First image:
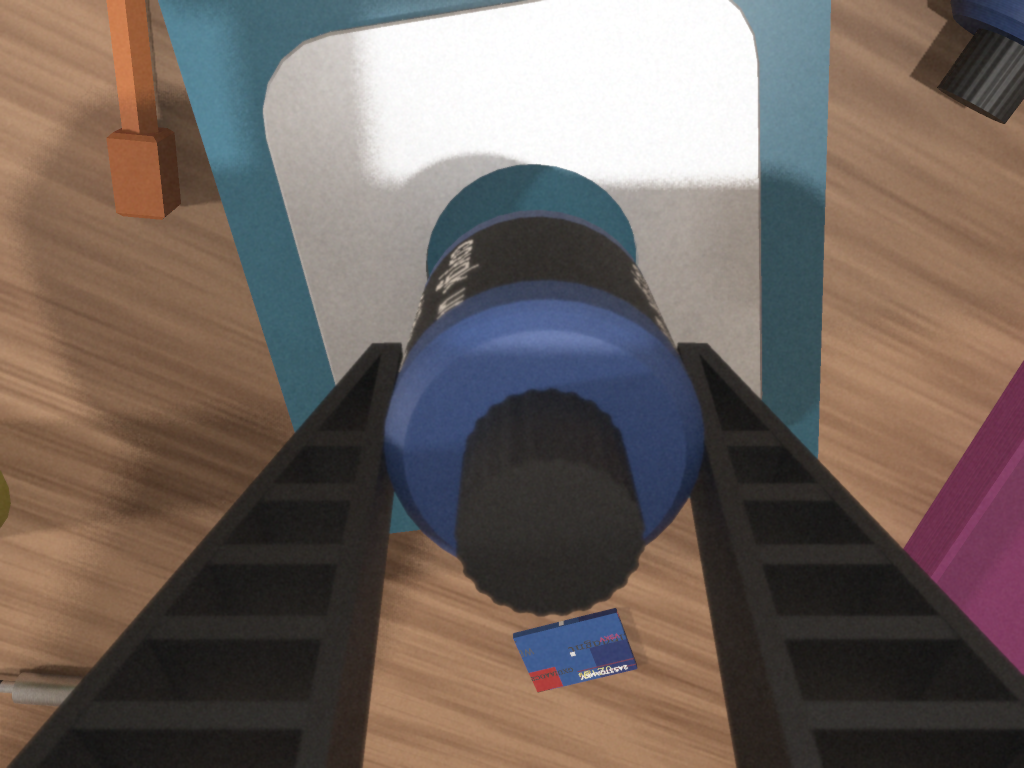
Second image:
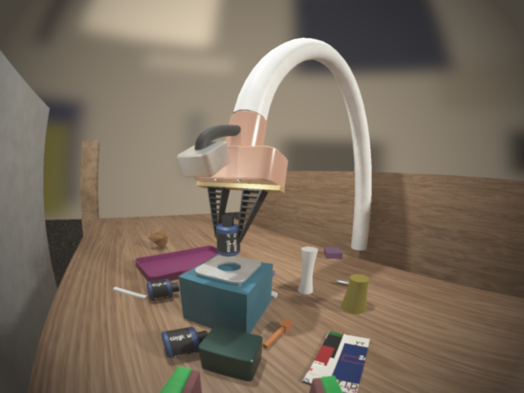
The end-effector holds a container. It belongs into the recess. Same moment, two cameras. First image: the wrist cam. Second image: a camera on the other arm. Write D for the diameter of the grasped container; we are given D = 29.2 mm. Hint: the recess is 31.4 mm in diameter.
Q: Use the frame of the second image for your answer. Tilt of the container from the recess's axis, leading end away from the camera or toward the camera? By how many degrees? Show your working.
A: If it were straight, the container would be seen about 71° from end-on
It's seen about 68° from end-on
Its tail end leans 71 - 68 = 3° toward the camera, so its leading end points away from the camera
Answer: away, 3°
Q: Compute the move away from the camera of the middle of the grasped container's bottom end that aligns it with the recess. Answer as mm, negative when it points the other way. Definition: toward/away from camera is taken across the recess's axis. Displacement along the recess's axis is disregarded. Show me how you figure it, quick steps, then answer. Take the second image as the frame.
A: The second image: leading end at [228, 252], recess at [228, 266]
The first image: leading end at [535, 319], recess at [532, 270]
Let g be the gap along the axis, d the offset away from the second image's camera, and s the offset to the right in the second image
s ≈ -0.2 mm
In the second image it looks 17.2 mm out along the axis: 0.92 g + 0.39 d = 17.2
In the first image it looks 6.3 mm out along the axis: 0.35 g + 0.8 d + 0.49 s = 6.3
Solving: g = 18.8 mm, d = -0.2 mm
Answer: 0.2
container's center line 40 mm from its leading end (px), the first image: [546, 486]
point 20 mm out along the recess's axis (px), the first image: [535, 326]
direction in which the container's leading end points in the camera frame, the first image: [0.00, -0.42, 0.91]
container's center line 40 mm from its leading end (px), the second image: [227, 222]
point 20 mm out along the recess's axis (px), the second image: [228, 251]
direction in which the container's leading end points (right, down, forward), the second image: [-0.01, 0.99, 0.13]
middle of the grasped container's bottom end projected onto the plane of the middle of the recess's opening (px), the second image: [228, 266]
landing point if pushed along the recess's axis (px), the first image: [532, 268]
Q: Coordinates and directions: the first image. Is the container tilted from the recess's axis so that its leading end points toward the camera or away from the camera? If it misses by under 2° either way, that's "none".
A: away
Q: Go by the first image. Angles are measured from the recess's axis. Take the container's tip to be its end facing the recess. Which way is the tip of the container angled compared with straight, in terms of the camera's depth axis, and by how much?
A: Away from the camera, 3°
